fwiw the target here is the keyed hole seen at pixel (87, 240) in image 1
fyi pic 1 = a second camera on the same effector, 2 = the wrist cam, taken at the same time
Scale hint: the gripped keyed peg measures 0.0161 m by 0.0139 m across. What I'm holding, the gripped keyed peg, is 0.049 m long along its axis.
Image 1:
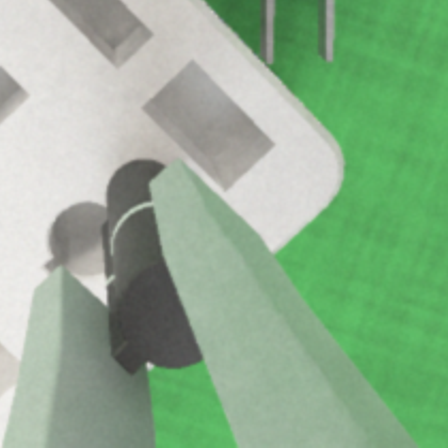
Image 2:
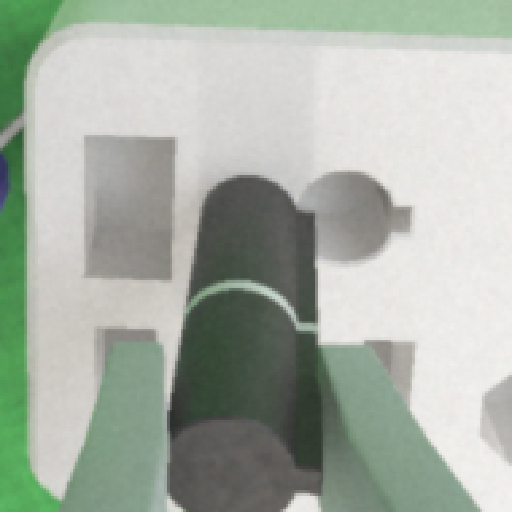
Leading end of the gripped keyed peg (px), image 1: (143, 196)
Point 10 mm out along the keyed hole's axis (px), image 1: (88, 266)
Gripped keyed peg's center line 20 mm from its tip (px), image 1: (153, 233)
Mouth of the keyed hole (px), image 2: (345, 218)
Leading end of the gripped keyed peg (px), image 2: (249, 217)
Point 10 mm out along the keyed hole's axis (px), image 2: (353, 252)
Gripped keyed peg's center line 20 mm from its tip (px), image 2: (242, 301)
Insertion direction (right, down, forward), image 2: [0.04, -0.25, 0.97]
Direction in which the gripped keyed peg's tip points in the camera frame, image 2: [0.11, -0.32, 0.94]
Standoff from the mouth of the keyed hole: 1.8 mm
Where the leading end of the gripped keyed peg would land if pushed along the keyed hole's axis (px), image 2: (249, 211)
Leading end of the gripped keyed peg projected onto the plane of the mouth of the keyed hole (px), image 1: (142, 192)
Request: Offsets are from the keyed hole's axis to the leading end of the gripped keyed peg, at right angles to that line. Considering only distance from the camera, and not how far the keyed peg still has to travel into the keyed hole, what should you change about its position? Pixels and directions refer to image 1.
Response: Move it farther from the camera
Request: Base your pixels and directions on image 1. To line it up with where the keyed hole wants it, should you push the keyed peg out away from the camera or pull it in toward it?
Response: Push out
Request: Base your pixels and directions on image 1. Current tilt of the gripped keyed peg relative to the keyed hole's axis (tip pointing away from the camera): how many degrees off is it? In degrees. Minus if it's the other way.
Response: 5.8
